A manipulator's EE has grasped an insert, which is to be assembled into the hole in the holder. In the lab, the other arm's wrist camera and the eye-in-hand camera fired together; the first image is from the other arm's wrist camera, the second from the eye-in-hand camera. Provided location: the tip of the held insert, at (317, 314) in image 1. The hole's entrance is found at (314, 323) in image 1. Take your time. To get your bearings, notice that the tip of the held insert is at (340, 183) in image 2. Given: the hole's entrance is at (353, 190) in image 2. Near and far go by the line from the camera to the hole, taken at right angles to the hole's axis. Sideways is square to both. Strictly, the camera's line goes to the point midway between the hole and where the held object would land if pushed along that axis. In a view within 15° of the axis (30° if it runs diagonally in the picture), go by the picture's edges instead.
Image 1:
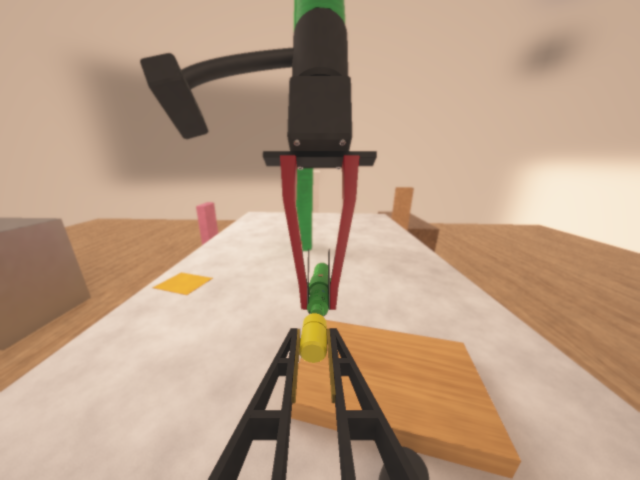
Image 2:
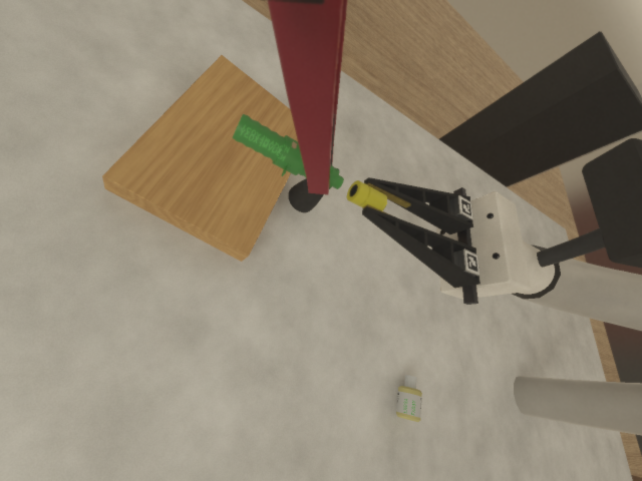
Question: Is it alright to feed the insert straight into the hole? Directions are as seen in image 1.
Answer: No. Swing the insert's tail end 2° to the left, pivoting on its leading end. Shift the insert 1.0 mm to the left and 0.9 mm nearer to the camera. Then slide it straight in.
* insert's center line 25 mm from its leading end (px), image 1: (319, 294)
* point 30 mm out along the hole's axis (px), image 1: (316, 296)
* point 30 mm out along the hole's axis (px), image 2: (314, 170)
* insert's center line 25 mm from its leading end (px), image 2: (306, 164)
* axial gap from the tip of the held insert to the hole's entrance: 10.3 mm
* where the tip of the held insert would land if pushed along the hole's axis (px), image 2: (352, 190)
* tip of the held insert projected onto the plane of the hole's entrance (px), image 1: (316, 324)

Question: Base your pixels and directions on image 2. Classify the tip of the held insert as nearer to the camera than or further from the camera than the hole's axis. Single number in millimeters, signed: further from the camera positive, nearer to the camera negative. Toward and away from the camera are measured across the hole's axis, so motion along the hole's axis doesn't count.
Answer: +1.4
